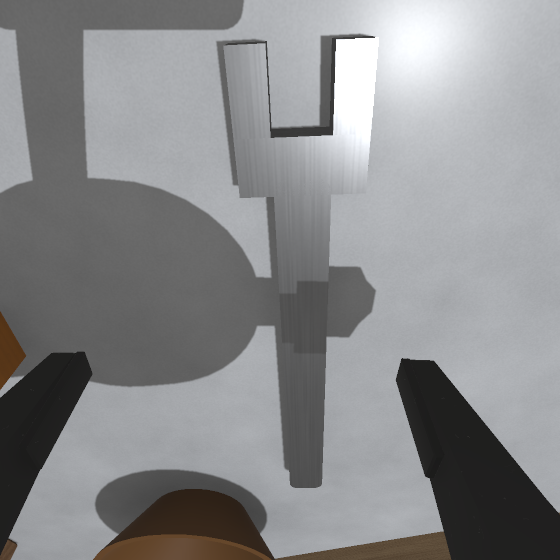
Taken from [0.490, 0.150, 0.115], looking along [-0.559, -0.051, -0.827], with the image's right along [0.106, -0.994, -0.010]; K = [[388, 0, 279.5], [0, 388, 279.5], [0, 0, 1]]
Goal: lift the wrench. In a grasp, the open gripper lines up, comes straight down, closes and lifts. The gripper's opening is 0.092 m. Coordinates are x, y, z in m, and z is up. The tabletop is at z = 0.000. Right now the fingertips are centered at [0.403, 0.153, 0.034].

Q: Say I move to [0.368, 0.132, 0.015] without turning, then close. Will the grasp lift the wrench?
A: No

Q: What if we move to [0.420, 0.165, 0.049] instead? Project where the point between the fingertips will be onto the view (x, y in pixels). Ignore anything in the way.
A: [191, 360]

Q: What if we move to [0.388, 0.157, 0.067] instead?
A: [210, 505]

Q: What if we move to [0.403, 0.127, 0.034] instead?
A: [328, 372]

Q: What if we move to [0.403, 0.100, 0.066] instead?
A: [456, 484]

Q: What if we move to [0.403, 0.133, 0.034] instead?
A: [308, 370]

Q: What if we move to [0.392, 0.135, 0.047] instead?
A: [299, 430]

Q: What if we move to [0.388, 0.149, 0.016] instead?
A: [256, 358]
